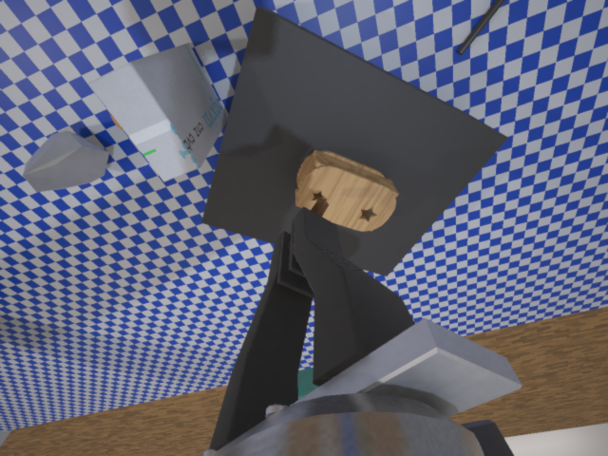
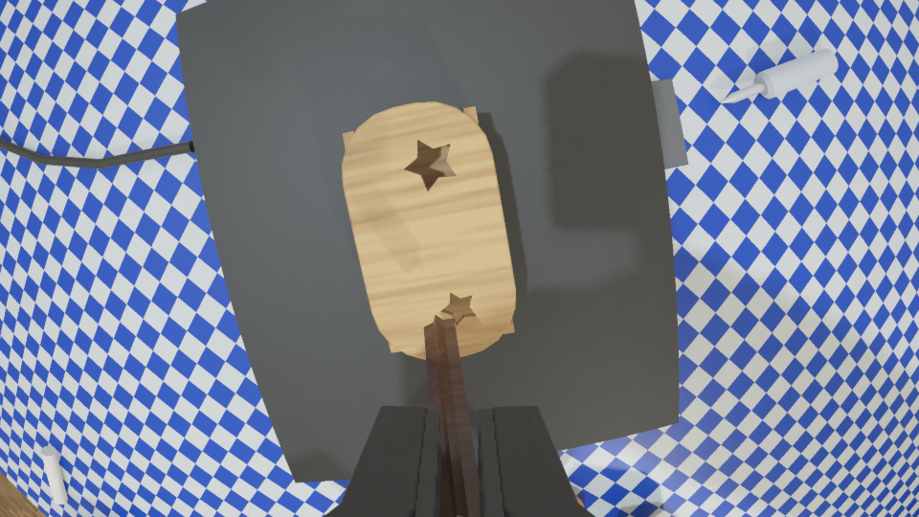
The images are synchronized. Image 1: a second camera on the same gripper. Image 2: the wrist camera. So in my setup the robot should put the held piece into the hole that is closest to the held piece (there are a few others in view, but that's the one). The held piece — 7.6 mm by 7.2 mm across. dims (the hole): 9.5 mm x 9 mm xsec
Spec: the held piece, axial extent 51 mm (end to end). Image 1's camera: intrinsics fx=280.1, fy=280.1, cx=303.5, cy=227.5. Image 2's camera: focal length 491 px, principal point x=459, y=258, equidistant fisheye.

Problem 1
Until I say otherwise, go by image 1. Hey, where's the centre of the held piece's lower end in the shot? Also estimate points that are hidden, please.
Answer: x=323, y=202

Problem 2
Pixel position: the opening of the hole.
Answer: x=318, y=197

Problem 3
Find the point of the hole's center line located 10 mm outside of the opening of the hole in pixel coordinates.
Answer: x=319, y=205

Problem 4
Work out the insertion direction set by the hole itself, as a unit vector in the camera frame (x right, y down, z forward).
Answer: [-0.04, -0.62, 0.79]

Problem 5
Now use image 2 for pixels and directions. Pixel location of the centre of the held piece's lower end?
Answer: x=440, y=326

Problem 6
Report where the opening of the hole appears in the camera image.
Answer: x=459, y=308

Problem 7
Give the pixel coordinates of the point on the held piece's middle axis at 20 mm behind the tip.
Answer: x=447, y=389

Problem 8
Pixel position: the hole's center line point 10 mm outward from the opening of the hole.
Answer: x=458, y=321

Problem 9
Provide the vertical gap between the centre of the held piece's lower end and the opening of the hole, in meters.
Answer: 0.0122

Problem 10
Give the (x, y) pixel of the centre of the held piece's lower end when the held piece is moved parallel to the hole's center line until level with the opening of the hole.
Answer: x=442, y=310

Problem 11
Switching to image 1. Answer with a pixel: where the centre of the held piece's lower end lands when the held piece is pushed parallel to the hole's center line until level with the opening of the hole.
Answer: x=321, y=191

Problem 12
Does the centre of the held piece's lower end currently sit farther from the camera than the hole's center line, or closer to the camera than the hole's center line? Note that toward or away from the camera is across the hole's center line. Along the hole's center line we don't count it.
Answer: closer

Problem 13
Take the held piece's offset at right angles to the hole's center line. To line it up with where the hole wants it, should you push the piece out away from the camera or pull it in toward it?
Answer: Push out

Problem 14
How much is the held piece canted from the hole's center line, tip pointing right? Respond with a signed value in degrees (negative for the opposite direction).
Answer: 19

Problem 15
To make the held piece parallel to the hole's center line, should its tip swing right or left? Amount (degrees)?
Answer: 19° left

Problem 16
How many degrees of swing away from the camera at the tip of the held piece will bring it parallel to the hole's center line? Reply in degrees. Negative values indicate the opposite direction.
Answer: -10

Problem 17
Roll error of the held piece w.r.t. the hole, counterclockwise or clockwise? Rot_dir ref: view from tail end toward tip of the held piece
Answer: clockwise

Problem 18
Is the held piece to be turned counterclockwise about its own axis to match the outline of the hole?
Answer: yes

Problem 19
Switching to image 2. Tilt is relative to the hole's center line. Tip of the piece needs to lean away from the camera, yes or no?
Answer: Yes
